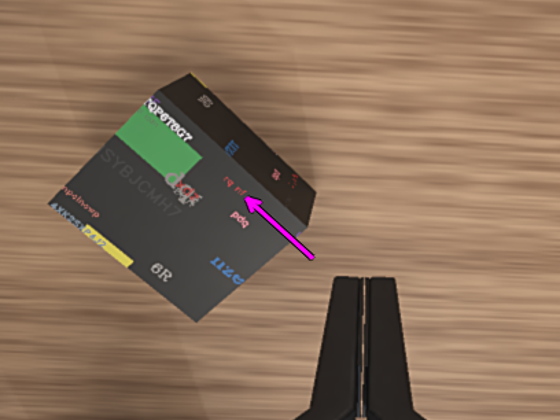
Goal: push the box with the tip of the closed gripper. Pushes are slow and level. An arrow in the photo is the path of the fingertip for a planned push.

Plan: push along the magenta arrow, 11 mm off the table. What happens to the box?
It slides, and turns counterclockwise by about 15° (seen from above).
